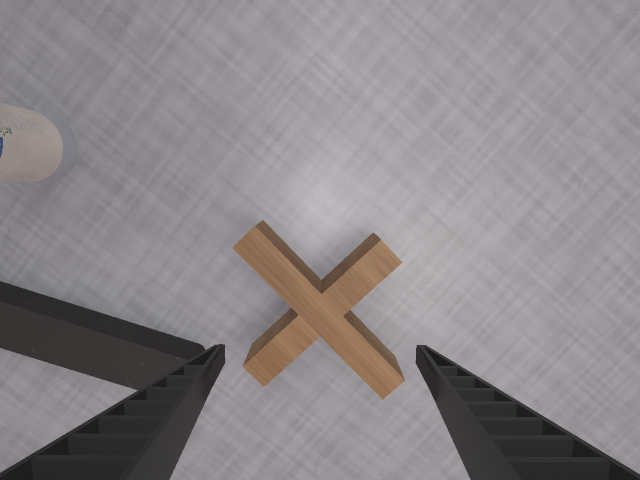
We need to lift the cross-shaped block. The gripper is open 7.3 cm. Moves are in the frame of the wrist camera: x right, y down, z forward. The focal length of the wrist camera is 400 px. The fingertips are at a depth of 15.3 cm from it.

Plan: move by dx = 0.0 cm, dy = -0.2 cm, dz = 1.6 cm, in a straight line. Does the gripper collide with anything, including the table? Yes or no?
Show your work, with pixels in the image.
Path of the gripper's tip: (320, 353) to (320, 337)
Height above the table: 10.1 cm to 8.4 cm
Nothing is in the way.
Answer: No

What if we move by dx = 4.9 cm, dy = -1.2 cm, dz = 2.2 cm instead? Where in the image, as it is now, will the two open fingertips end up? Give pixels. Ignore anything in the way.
(349, 311) and (516, 312)

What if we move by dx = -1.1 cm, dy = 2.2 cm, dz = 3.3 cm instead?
(218, 380) and (375, 380)

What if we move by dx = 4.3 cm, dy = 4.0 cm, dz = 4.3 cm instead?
(333, 410) and (482, 411)
